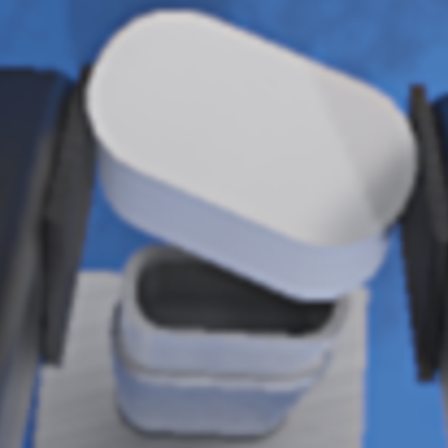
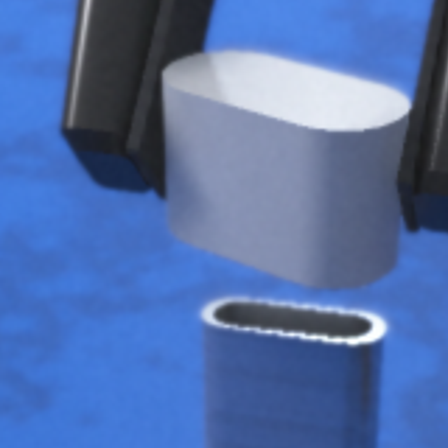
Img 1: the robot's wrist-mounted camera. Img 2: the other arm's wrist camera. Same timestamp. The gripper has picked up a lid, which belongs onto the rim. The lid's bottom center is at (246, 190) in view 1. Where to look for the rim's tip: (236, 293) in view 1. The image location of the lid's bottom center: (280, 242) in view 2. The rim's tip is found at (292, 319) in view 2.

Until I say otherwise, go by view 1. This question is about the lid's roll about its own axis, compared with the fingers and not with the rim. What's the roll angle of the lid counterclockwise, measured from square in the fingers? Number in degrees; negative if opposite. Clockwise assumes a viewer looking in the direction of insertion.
-21

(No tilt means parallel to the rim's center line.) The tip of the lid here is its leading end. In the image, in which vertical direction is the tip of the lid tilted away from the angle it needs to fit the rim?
Down

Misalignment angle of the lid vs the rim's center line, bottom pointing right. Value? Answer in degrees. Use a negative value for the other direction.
1

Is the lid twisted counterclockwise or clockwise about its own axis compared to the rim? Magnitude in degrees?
21 degrees clockwise

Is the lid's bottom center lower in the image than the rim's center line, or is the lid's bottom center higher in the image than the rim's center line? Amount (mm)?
5.5 mm higher

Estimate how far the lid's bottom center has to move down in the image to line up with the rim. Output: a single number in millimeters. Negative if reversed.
5.5
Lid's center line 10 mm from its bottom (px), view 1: (251, 143)
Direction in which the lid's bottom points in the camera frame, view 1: [-0.09, 0.41, 0.91]
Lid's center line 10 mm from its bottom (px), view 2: (282, 127)
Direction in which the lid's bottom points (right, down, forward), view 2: [-0.01, 0.82, 0.57]
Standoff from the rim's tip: 9.3 mm
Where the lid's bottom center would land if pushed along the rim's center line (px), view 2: (278, 344)
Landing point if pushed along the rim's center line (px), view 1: (238, 217)

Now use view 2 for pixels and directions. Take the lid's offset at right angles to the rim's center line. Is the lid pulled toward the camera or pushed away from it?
pulled

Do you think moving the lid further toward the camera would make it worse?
Yes
